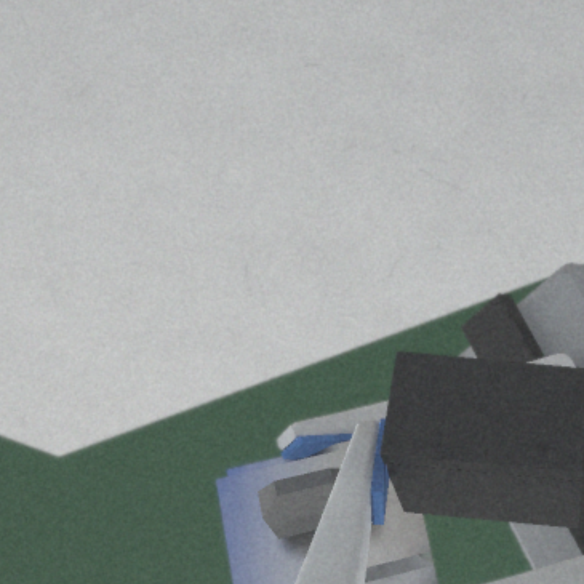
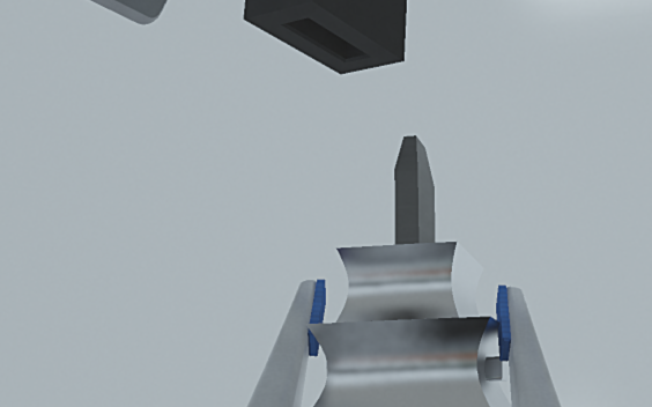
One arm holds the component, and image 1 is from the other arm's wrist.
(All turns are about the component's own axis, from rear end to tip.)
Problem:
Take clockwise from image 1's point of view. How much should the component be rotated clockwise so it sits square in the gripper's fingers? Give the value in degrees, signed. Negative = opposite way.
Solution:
-13
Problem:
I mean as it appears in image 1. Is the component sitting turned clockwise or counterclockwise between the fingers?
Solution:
Clockwise
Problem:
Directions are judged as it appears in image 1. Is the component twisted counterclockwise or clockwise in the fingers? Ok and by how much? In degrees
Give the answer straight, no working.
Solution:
13° clockwise
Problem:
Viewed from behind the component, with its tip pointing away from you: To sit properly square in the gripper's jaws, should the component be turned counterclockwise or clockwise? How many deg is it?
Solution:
13° clockwise
